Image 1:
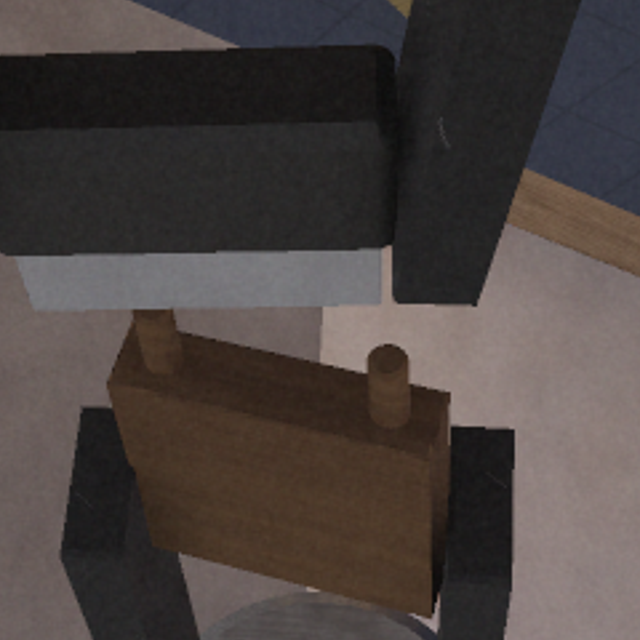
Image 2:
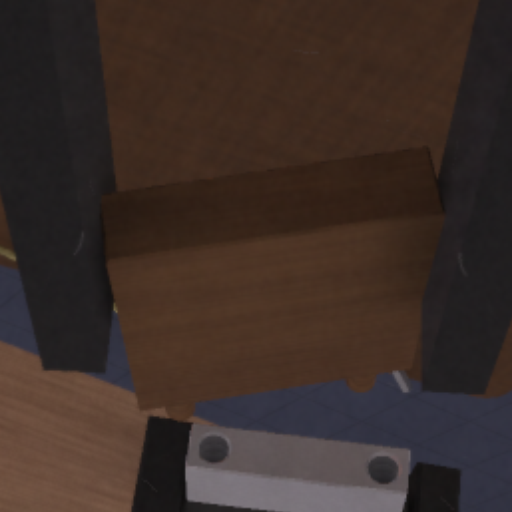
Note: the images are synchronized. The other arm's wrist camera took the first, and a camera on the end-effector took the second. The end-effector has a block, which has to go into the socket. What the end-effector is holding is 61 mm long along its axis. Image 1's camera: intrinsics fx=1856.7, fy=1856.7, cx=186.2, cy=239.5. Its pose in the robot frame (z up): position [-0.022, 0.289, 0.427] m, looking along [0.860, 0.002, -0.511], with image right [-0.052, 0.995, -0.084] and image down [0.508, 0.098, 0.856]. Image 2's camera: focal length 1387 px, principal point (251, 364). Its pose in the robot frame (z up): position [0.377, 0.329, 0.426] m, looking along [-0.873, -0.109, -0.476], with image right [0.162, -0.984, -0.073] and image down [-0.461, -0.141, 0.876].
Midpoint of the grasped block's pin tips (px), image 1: (267, 332)
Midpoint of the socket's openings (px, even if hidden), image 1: (207, 273)
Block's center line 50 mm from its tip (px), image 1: (294, 520)
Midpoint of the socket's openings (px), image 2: (298, 457)
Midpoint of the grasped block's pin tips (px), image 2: (270, 394)
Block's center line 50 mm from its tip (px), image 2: (270, 244)
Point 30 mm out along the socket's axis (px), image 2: (308, 372)
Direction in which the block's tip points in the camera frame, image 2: [0.01, 0.41, 0.91]
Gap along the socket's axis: 18.4 mm
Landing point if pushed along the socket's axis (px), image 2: (267, 445)
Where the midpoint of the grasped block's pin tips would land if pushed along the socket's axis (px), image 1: (258, 259)

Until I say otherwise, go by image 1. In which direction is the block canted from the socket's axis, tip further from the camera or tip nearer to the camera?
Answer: Further

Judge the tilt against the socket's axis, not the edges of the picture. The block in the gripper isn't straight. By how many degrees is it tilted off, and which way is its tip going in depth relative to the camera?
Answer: 6°, tip away from the camera

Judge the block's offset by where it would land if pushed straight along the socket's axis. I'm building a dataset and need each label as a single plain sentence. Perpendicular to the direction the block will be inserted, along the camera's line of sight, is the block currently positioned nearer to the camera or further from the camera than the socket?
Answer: It is positioned further from the camera.

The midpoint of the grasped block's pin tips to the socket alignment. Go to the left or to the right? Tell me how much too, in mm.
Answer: Left, 5.9 mm

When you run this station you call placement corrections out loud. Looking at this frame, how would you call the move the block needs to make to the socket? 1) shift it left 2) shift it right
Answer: 1

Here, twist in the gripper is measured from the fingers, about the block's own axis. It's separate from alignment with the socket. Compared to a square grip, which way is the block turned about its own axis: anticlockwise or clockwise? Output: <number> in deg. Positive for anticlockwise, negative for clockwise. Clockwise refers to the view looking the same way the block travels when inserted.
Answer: 12

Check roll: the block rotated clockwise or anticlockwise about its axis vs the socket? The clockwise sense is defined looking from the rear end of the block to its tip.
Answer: Anticlockwise
